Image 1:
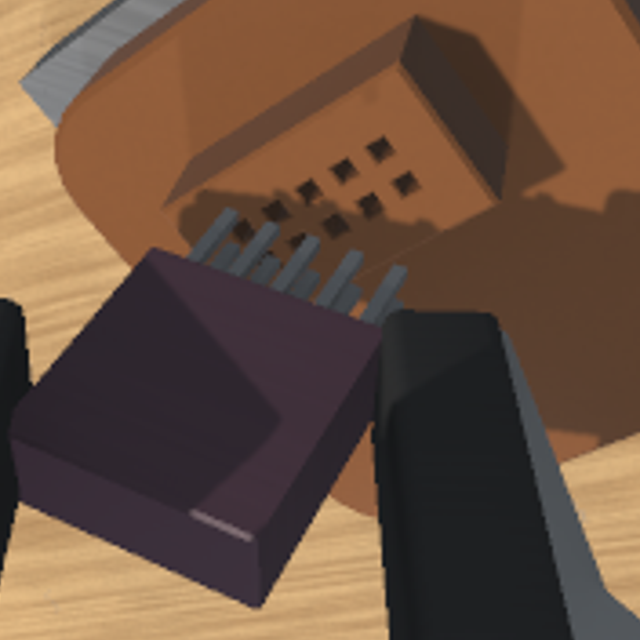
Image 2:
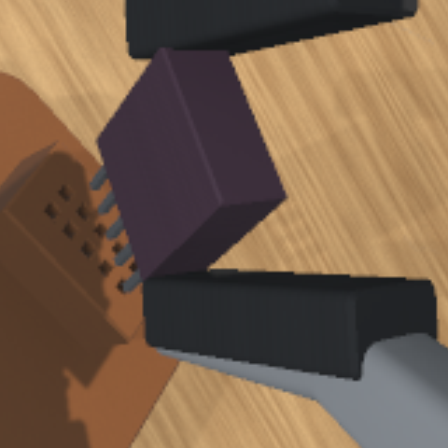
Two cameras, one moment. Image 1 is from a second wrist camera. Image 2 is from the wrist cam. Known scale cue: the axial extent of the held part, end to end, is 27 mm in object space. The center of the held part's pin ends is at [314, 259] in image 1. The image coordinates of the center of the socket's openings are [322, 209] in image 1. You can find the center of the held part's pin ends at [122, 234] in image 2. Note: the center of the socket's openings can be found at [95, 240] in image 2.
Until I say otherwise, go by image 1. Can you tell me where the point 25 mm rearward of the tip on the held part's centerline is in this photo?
[143, 498]
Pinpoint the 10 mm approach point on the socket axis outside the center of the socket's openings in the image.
[297, 275]
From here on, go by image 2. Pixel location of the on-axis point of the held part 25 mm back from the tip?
[215, 129]
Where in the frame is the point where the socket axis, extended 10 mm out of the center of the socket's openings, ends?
[143, 223]
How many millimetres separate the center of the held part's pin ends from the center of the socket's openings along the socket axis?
6.5 mm
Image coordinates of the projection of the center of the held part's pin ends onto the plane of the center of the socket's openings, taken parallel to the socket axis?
[92, 245]
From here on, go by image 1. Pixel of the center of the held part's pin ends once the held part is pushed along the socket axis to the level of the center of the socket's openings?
[329, 217]
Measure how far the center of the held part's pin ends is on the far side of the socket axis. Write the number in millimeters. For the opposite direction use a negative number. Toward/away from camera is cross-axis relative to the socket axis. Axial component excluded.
0.5
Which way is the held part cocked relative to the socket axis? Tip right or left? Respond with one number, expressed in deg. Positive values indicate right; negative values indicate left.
11
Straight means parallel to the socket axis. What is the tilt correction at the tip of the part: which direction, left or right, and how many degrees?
Left, 11°
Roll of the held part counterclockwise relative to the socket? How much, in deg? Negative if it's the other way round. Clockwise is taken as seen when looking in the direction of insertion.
-41
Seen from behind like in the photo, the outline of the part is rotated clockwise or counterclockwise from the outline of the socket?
clockwise
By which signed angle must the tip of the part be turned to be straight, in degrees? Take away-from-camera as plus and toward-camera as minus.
+14°
